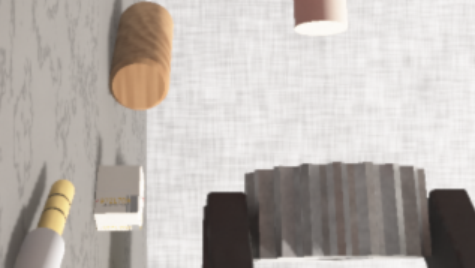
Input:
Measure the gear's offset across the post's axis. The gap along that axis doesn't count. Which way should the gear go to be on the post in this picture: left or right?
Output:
left
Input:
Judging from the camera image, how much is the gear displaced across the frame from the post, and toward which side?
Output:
1 mm toward the right
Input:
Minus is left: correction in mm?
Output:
-1 mm
